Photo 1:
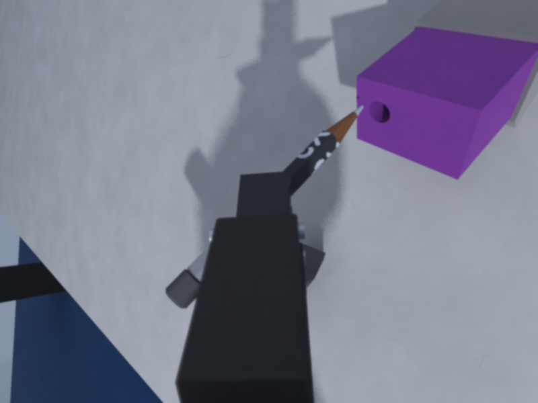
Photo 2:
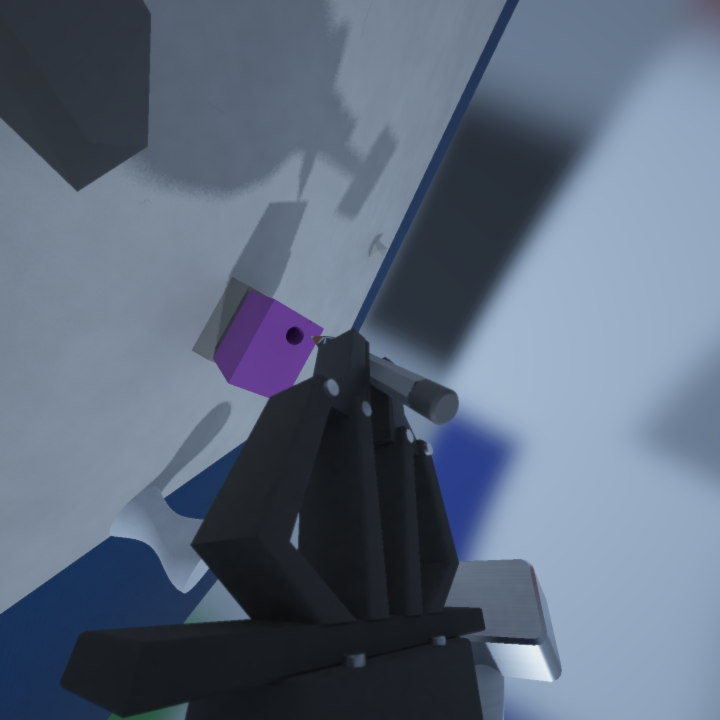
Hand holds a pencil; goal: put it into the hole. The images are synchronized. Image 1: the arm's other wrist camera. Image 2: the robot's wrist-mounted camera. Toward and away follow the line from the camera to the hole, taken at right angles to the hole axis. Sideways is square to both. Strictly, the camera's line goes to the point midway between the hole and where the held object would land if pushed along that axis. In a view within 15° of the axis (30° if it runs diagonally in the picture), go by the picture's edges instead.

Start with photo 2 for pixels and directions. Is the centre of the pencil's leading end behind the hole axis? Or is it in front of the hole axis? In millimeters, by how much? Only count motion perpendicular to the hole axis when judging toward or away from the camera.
behind, 6.2 mm

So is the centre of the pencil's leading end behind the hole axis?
yes

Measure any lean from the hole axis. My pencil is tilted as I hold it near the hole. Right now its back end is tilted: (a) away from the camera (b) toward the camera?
b

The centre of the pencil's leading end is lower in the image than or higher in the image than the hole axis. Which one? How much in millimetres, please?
higher, 3.9 mm

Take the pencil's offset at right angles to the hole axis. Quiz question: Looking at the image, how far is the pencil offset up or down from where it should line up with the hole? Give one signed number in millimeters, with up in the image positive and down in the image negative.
+3.9 mm
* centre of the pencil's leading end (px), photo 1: (362, 106)
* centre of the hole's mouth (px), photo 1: (379, 112)
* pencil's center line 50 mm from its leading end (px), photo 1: (286, 184)
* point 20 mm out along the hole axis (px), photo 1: (351, 137)
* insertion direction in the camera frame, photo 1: [0.71, -0.62, 0.33]
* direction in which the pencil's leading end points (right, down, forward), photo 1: [0.68, -0.69, 0.25]
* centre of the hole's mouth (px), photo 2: (295, 335)
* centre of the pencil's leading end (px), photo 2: (311, 337)
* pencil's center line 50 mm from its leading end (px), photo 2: (349, 357)
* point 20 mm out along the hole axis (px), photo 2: (309, 343)
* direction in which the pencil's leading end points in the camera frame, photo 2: [-0.46, -0.24, 0.85]
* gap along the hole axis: 7.1 mm
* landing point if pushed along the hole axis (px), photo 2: (306, 334)
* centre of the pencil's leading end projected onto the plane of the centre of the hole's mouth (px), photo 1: (372, 98)
